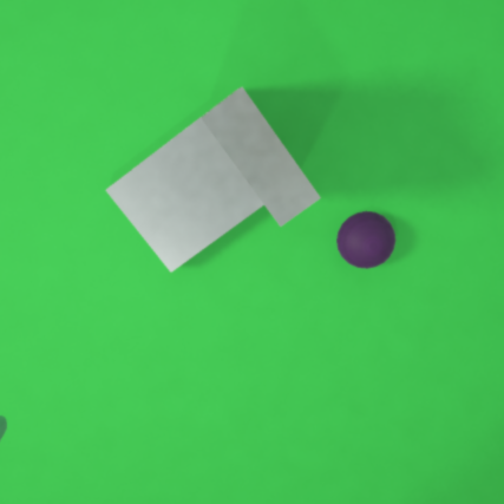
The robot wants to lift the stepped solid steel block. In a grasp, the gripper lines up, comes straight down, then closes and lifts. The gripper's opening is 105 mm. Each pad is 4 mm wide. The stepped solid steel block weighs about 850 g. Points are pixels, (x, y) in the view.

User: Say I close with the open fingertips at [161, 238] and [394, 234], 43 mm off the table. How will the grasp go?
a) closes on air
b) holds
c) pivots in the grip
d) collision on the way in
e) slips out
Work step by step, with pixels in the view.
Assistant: Way in: clear.
Between the pads: nothing. They close 8 mm to the side of it.
Answer: a
